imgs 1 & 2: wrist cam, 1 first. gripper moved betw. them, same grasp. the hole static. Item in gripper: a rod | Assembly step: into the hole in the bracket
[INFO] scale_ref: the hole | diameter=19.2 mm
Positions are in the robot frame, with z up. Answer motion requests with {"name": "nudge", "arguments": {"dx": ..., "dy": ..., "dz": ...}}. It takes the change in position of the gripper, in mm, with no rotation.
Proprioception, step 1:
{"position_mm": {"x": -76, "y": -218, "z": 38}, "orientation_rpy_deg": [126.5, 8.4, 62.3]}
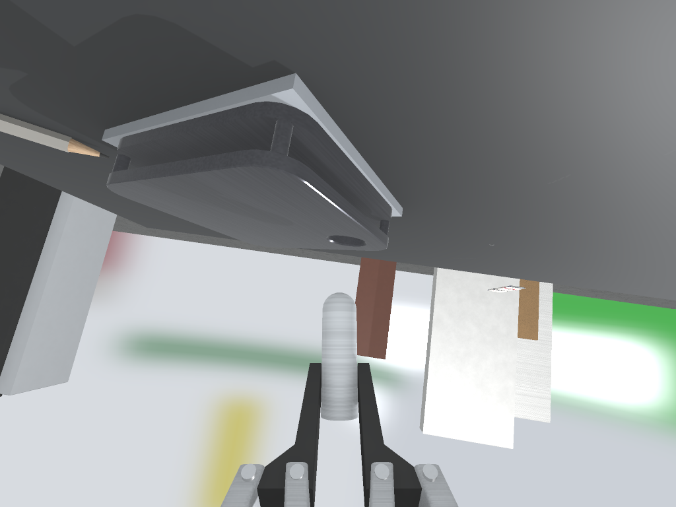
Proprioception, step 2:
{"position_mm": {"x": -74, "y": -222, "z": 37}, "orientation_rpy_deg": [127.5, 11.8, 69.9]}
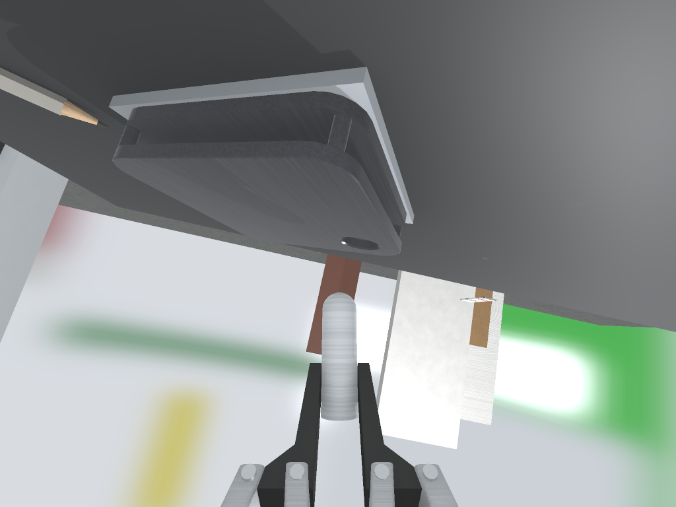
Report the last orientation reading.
[127.5, 11.8, 69.9]
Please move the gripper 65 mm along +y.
{"name": "nudge", "arguments": {"dx": 0, "dy": 65, "dz": 0}}
